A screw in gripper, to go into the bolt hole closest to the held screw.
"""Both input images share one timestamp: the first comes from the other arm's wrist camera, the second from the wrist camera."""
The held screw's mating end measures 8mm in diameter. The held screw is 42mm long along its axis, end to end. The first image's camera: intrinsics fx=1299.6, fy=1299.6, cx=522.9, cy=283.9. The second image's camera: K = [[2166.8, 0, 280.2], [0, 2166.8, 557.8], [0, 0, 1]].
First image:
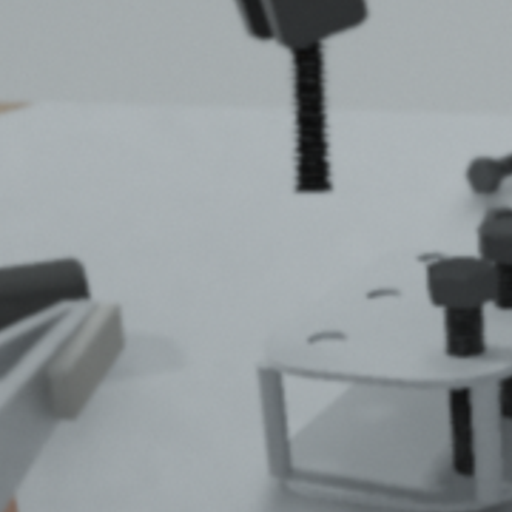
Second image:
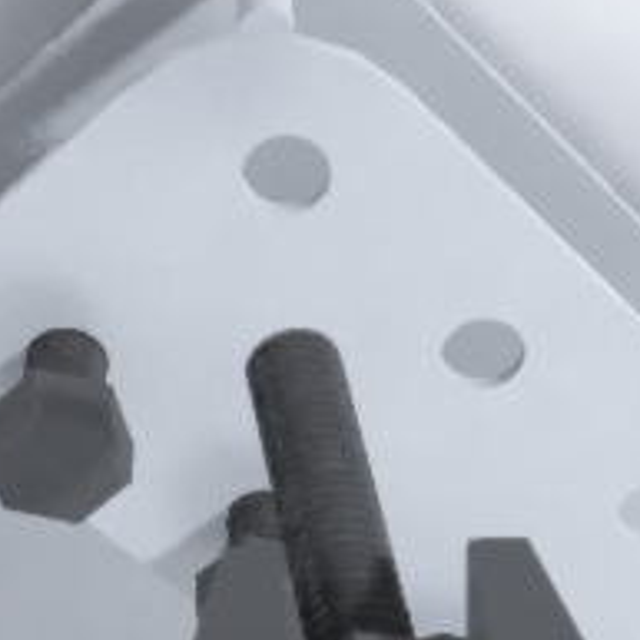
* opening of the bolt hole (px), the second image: [286, 175]
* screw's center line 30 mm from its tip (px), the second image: [359, 634]
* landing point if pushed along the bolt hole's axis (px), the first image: [327, 338]
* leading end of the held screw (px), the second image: [292, 363]
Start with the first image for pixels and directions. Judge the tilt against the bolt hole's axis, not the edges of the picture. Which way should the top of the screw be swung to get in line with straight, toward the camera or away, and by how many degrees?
Toward the camera, 9.2°
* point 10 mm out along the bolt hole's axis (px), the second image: [288, 232]
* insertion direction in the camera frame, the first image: [0.04, 0.95, 0.31]
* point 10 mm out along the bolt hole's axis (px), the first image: [323, 290]
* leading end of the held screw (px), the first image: [313, 191]
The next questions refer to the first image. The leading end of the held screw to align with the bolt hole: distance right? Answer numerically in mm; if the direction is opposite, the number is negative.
0.0
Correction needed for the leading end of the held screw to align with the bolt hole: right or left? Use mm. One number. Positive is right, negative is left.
0.0
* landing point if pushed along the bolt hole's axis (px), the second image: [286, 175]
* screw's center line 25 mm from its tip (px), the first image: [308, 60]
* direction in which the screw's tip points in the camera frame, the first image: [0.02, 0.99, 0.15]
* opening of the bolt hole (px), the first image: [327, 338]
